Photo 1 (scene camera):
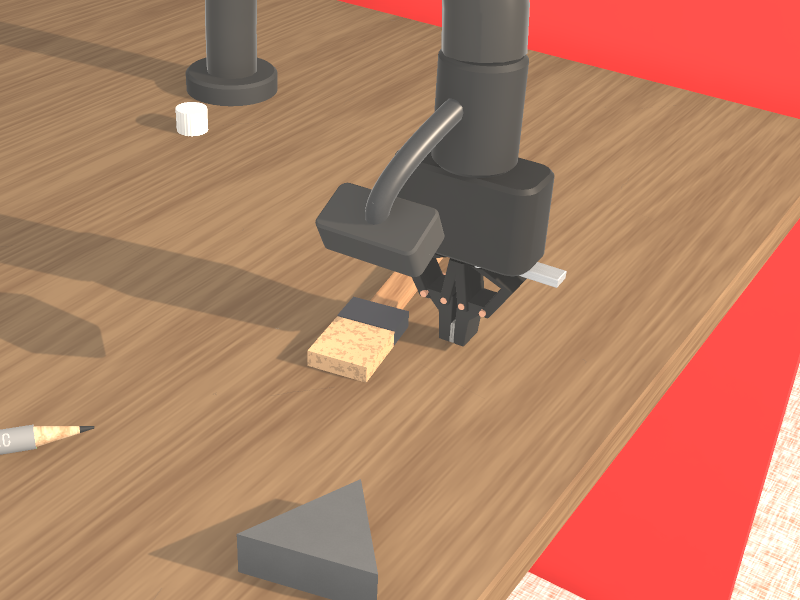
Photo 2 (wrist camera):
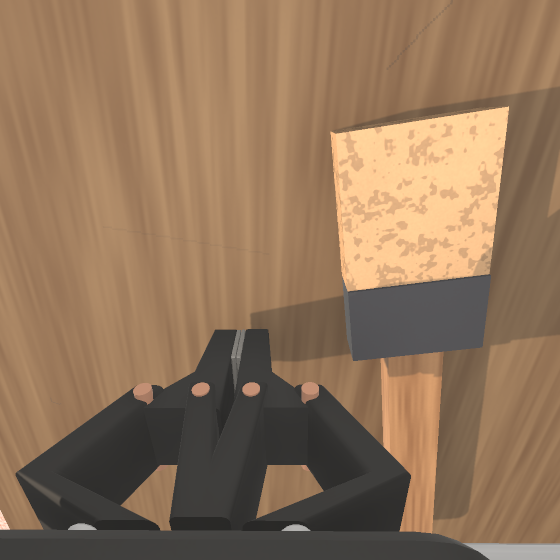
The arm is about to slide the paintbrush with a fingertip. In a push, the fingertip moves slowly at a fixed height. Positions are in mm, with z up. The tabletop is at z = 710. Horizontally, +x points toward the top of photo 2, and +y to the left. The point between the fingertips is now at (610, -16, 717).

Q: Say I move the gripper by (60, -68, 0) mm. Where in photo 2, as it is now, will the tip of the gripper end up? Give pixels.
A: (479, 182)

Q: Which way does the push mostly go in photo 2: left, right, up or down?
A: right

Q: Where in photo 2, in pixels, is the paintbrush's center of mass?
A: (410, 352)

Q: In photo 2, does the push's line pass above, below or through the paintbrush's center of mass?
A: Above it

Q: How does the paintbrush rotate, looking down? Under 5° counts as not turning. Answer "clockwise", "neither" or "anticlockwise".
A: clockwise
